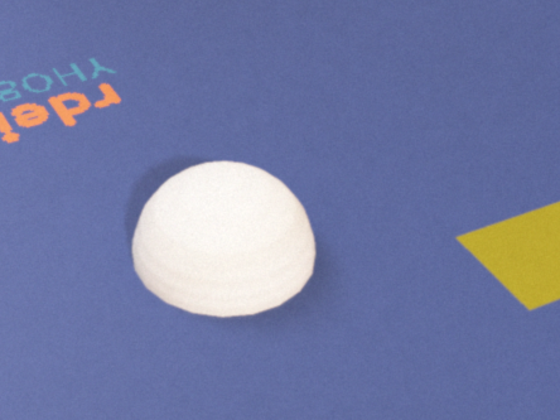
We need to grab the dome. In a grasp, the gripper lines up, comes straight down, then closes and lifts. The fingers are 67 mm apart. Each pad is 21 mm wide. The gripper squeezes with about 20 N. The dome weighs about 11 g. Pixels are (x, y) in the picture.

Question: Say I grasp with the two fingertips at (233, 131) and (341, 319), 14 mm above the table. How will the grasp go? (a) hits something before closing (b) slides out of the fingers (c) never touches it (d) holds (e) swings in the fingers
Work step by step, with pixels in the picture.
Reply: Way in: clear.
The fingers overlap it by 6 mm from their tips.
They meet a corner or a slope.
That's too steep for friction to hold.
Answer: b
